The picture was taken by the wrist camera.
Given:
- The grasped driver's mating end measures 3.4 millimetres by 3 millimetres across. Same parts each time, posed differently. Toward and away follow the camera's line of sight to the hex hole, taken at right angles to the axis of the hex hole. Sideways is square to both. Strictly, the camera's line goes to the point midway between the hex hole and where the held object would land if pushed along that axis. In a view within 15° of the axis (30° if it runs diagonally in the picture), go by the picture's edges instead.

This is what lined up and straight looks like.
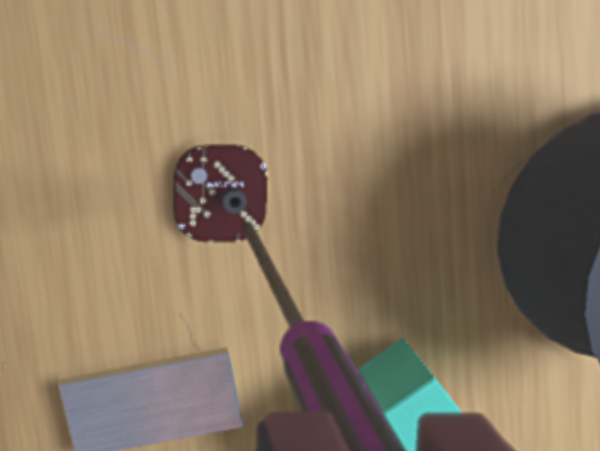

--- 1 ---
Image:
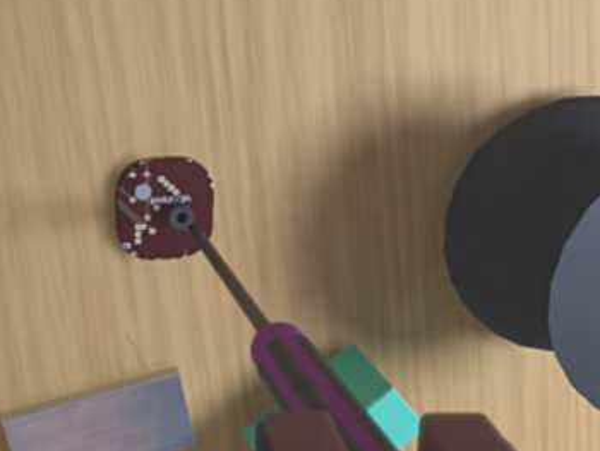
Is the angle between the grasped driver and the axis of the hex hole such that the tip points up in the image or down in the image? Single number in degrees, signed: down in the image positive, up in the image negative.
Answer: 2
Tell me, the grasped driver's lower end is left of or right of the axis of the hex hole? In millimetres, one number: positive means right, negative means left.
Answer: 1
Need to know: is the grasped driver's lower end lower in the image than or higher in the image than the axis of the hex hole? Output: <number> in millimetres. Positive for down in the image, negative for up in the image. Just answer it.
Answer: 0
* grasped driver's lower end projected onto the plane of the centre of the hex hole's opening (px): (185, 216)
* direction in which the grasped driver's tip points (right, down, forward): [-0.08, -0.22, 0.97]
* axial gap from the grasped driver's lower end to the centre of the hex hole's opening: 10 mm

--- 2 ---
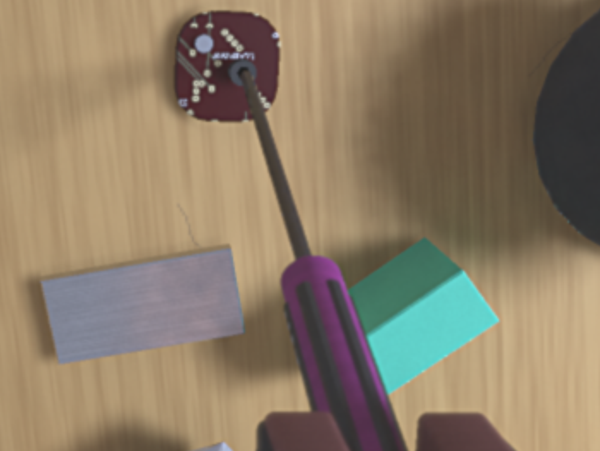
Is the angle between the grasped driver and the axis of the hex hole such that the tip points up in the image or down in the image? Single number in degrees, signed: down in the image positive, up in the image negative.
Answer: -20
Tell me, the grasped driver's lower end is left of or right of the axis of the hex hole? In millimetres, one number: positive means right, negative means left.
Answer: -1
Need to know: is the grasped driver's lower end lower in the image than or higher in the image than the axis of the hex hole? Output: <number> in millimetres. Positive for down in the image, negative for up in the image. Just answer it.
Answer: -1
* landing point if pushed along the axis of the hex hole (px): (240, 70)
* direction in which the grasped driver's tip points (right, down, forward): [0.00, -0.54, 0.84]
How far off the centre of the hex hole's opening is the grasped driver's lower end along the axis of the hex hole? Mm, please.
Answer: Can't tell exactly from nearly end-on: probably 0 to 23 mm. A side view would settle it.

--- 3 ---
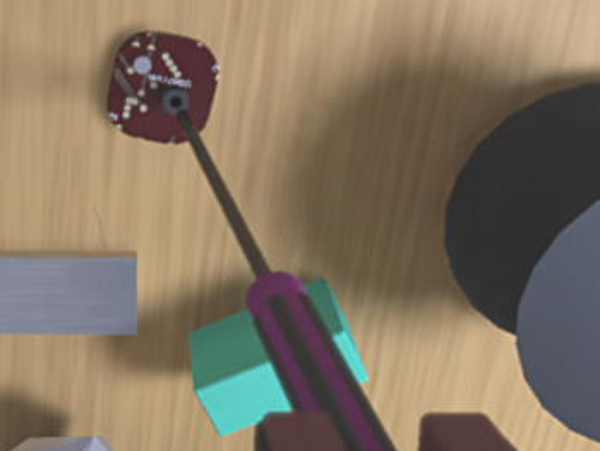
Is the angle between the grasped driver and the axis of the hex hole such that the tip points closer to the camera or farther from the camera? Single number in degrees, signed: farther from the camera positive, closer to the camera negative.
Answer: -6
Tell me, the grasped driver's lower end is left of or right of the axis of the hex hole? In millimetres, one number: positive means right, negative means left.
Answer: 1
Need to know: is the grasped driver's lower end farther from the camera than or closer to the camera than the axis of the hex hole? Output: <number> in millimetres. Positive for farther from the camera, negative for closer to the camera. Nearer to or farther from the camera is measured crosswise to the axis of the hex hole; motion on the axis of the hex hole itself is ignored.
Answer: 1
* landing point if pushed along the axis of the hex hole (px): (180, 106)
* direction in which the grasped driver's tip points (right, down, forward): [-0.12, -0.46, 0.88]
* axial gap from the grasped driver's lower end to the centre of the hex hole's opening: 6 mm

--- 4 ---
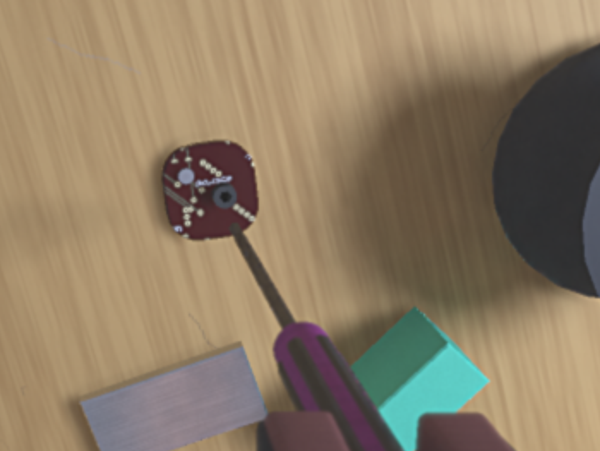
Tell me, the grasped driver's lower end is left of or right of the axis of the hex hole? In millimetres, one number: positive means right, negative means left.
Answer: -2
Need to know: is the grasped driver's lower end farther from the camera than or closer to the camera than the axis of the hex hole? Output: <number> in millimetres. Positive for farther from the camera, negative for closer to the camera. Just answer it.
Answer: 2
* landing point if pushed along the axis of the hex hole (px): (222, 204)
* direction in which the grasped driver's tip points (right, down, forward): [0.00, -0.21, 0.98]
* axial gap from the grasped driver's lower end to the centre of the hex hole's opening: 26 mm

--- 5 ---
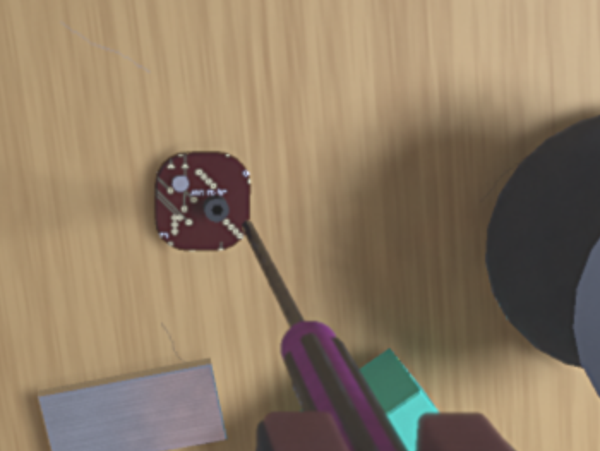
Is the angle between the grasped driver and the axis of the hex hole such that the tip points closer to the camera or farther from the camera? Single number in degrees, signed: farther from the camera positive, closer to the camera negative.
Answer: 0
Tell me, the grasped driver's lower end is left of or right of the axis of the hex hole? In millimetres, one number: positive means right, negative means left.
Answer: 6
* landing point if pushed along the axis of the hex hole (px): (238, 208)
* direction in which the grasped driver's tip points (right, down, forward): [0.03, -0.22, 0.98]
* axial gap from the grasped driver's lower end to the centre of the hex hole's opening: 19 mm

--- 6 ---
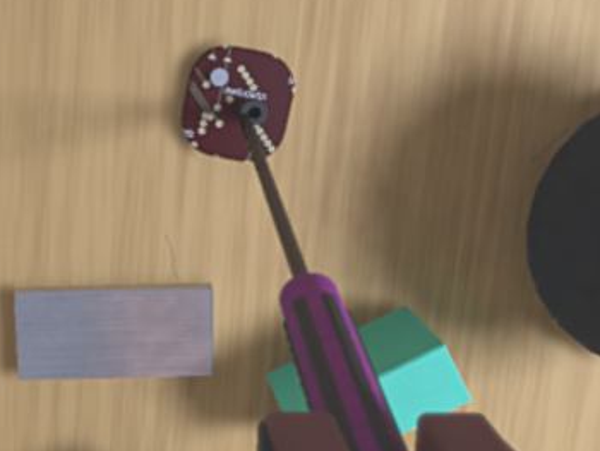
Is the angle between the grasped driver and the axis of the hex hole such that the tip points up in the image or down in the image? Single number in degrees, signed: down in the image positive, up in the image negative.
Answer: -16
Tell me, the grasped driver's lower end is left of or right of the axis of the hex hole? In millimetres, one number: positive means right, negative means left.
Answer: -3
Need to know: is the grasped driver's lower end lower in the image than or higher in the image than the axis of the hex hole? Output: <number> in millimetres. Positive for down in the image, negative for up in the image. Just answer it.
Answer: 1
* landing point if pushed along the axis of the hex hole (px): (243, 116)
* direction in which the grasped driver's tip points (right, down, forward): [0.01, -0.45, 0.89]
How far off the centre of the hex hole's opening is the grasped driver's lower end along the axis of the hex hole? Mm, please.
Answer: Can't tell exactly from nearly end-on: probably 0 to 12 mm. A side view would settle it.

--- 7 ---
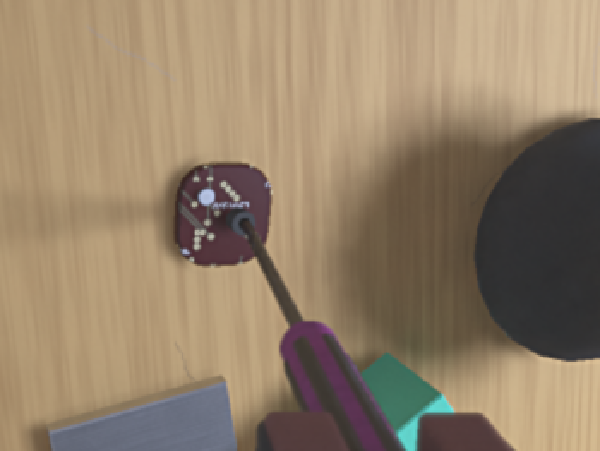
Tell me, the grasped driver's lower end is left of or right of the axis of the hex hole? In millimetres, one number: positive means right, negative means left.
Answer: -3
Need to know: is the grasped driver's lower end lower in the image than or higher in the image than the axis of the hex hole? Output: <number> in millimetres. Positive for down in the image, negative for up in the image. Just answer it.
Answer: -2
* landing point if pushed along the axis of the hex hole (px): (235, 217)
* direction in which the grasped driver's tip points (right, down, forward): [0.03, -0.22, 0.98]
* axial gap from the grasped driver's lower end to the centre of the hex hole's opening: 9 mm
